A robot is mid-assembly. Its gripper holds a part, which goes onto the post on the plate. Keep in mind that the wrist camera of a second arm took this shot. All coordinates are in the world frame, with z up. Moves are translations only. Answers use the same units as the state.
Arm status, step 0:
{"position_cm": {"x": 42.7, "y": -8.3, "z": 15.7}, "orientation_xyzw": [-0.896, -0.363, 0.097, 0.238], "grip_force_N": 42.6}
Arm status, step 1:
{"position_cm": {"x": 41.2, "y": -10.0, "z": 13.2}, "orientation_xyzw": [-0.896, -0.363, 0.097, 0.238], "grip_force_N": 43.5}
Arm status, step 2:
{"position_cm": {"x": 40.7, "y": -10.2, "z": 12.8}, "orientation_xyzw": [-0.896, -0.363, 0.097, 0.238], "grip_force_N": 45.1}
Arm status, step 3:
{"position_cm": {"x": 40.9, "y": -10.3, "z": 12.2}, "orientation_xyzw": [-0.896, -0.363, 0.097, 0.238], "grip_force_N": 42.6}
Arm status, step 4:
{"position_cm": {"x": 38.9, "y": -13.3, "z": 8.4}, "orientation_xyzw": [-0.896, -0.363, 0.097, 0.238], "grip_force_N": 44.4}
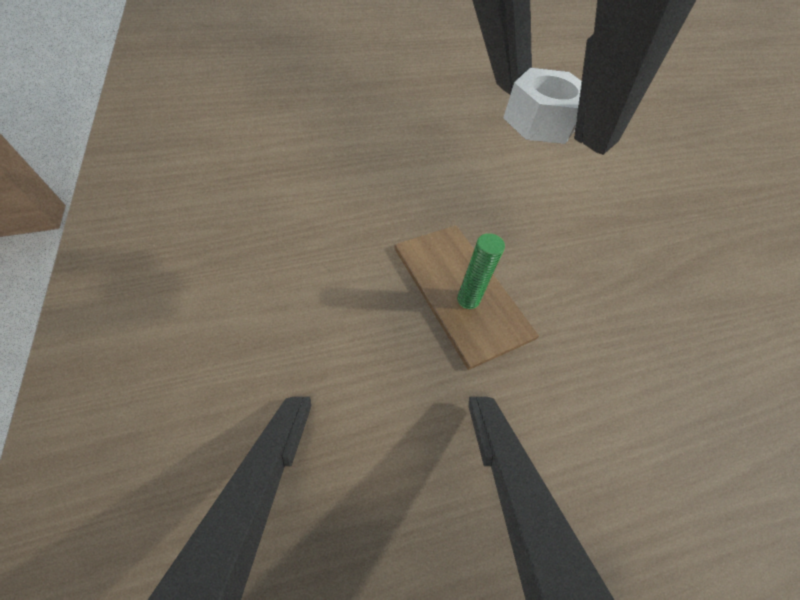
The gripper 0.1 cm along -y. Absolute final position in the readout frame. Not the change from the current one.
{"x": 38.9, "y": -13.4, "z": 8.4}
